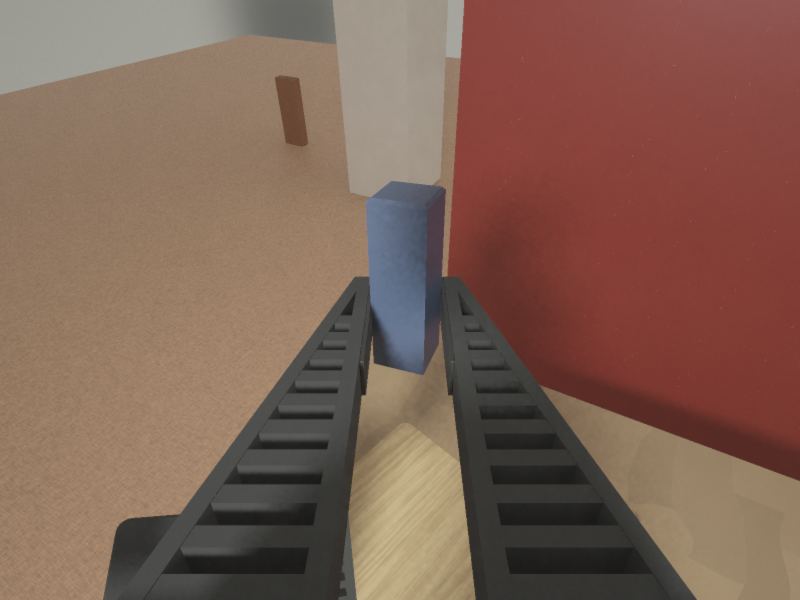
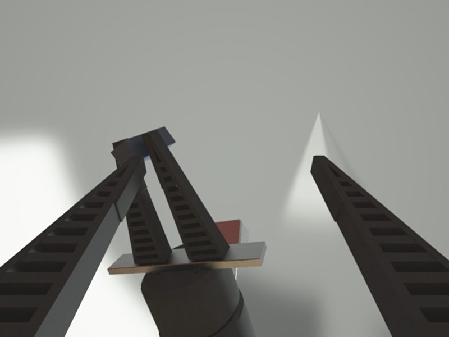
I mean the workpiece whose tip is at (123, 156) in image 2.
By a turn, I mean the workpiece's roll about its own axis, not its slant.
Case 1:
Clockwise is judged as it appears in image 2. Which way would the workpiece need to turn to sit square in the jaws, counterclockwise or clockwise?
Clockwise

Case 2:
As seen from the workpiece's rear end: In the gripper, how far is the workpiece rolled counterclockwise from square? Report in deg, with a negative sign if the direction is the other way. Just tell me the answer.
-20
